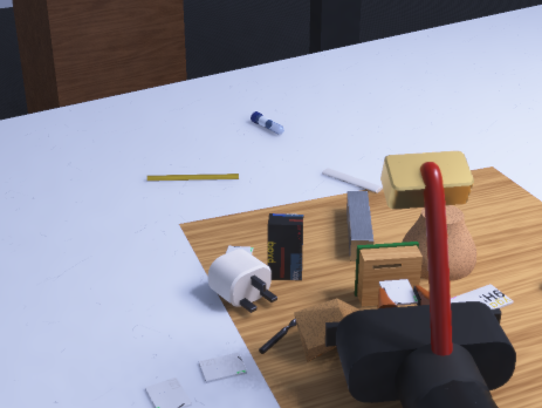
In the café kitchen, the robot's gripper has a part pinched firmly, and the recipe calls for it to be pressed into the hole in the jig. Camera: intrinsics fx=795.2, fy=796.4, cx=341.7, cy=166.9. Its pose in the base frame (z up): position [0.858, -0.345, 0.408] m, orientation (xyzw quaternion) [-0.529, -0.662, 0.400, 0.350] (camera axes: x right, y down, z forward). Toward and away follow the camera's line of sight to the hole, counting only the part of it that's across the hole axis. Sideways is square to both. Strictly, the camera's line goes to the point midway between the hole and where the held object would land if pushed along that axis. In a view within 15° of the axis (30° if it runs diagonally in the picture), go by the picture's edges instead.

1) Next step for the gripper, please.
It's lined up and straight, so guide it straight in.

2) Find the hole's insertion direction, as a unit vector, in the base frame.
[-0.93, -0.38, 0.00]

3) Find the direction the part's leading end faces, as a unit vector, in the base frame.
[-0.92, -0.38, 0.00]

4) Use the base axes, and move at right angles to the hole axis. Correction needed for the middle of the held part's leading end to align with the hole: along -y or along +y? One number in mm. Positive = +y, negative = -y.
0

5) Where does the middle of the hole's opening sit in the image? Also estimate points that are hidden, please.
(387, 266)

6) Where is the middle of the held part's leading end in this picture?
(393, 281)

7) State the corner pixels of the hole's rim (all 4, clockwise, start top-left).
(372, 265), (401, 263), (401, 266), (372, 269)

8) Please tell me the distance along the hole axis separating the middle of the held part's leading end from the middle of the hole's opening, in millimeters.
22

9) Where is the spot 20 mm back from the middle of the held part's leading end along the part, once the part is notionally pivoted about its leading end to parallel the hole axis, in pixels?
(399, 295)

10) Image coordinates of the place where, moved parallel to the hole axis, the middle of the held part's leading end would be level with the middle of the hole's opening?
(387, 266)
